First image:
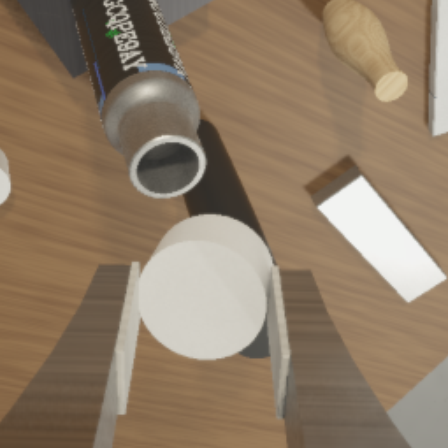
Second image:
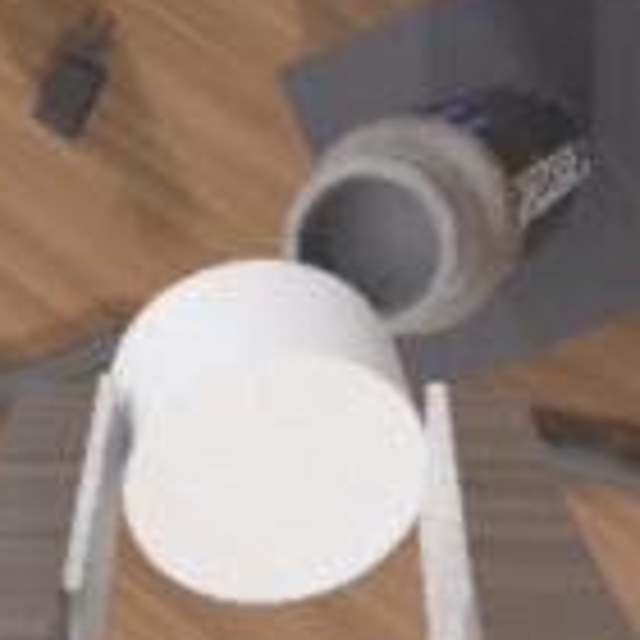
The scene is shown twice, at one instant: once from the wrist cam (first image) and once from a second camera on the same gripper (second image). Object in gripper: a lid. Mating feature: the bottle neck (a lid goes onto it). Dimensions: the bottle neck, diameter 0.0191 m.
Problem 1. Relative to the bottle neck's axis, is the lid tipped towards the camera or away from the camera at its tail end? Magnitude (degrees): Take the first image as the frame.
28° towards
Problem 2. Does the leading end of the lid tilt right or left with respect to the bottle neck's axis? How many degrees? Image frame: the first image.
17° right
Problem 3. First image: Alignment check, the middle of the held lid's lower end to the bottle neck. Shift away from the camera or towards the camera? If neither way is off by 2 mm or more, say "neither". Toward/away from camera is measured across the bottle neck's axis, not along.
away
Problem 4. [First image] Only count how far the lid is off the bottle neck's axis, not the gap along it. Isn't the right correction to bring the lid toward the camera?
No
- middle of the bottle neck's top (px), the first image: (168, 168)
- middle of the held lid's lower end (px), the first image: (213, 271)
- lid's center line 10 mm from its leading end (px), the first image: (204, 292)
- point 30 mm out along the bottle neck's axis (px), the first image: (196, 253)
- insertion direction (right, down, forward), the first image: [-0.23, -0.70, 0.67]
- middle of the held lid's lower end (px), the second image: (252, 383)
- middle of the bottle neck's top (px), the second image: (367, 248)
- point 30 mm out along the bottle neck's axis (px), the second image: (297, 290)
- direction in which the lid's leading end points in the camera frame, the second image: [-0.15, -0.56, 0.81]
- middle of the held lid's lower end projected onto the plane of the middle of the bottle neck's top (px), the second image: (359, 307)
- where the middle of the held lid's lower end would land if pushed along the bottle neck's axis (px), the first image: (170, 147)
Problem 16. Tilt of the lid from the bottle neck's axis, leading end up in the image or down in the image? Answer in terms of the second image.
up
